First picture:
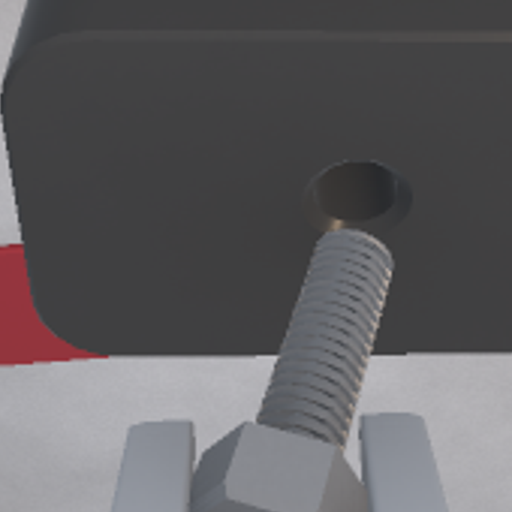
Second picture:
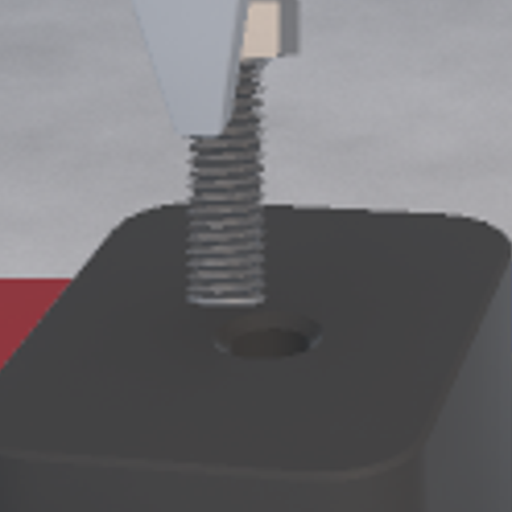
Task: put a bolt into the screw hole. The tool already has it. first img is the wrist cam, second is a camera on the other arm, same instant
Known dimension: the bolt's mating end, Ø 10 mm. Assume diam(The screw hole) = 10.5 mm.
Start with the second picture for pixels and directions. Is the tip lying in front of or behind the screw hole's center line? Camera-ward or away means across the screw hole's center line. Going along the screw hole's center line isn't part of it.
Behind
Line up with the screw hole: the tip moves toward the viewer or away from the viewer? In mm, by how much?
1.8 mm toward
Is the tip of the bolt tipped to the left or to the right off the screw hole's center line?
Left
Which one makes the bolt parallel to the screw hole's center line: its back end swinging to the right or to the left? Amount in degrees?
4° left
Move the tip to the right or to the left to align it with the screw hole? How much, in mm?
4.8 mm right
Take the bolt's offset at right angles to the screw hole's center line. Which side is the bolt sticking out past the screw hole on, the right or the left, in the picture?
left
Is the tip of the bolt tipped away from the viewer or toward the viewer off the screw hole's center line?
Toward
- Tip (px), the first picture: (354, 255)
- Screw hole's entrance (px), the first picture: (357, 201)
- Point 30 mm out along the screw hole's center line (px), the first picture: (381, 415)
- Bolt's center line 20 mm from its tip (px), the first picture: (313, 392)
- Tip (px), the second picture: (226, 300)
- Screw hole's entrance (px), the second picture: (268, 335)
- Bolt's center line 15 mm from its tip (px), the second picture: (226, 179)
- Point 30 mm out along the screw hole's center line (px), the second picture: (252, 107)
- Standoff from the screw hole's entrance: 4.2 mm
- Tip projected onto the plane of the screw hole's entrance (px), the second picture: (228, 331)
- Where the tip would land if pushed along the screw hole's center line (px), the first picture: (352, 230)
